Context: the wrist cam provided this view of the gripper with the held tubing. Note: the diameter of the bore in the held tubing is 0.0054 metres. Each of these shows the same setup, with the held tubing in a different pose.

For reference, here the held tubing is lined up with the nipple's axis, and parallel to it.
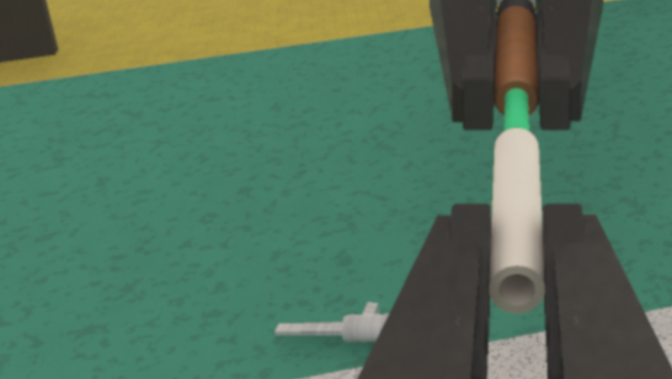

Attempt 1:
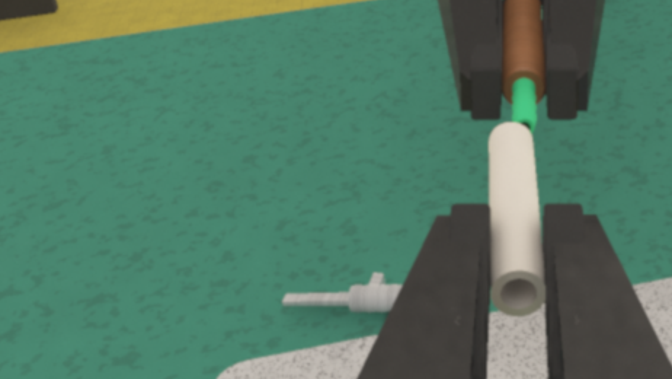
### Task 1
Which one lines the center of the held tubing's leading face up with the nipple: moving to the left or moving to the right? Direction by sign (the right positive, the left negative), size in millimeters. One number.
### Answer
2.7
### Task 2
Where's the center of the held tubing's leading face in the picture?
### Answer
(510, 140)

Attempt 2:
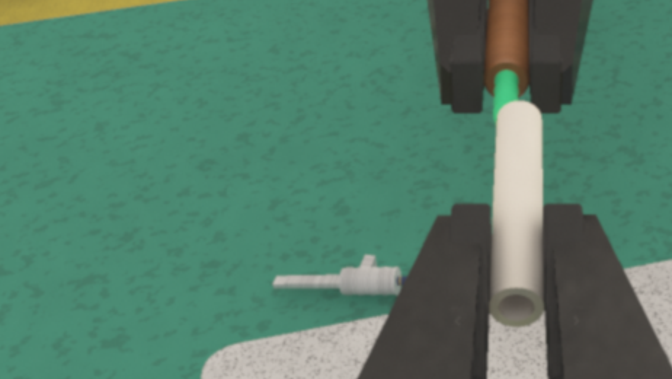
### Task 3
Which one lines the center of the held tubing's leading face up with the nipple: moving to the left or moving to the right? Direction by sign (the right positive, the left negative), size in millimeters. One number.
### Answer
-2.6
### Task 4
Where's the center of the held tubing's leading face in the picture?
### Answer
(519, 118)

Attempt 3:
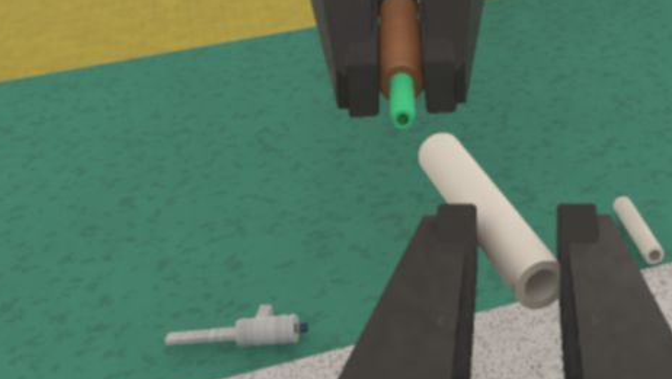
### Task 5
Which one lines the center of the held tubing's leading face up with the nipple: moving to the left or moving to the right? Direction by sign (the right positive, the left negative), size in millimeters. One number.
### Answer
-6.5
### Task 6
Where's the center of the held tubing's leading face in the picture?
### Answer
(439, 152)

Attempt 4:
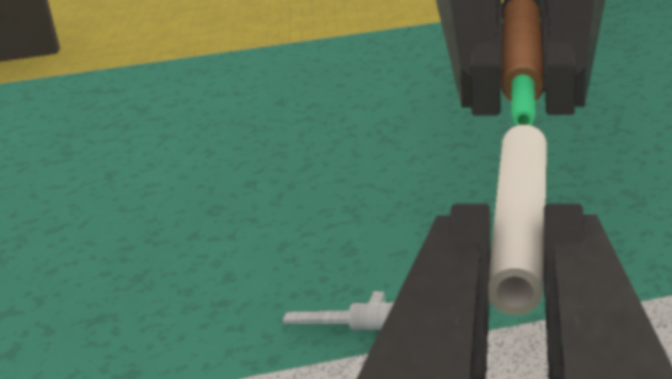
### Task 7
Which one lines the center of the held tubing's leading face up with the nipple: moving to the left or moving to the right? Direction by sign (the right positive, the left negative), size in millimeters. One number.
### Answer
-0.1
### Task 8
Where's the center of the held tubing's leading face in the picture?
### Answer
(524, 143)

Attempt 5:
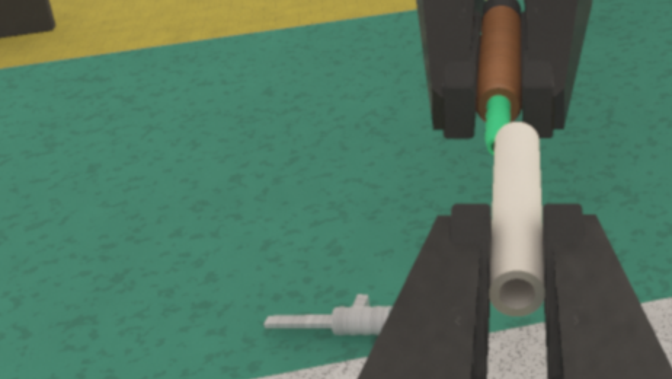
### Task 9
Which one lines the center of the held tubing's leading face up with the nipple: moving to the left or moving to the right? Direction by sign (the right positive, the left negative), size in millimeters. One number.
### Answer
-3.7
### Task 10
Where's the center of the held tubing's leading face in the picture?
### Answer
(517, 141)

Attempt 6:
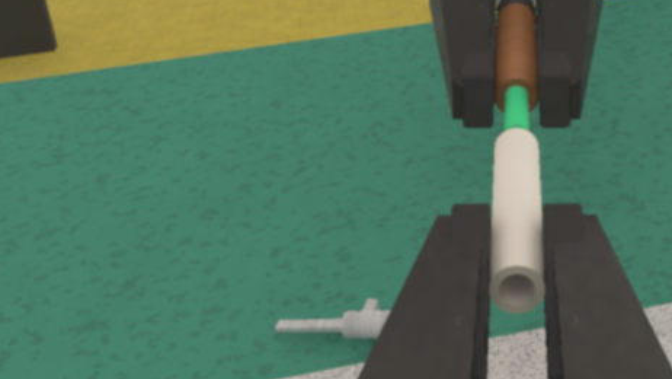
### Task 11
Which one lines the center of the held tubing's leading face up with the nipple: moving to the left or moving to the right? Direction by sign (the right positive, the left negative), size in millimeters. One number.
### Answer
0.0
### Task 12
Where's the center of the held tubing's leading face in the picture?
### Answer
(516, 147)

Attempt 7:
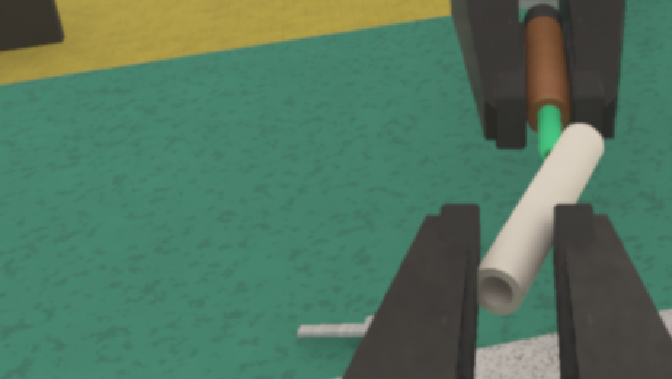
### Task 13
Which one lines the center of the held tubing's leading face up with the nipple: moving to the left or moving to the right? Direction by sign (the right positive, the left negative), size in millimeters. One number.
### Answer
-6.1
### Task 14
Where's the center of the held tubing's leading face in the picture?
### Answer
(582, 142)
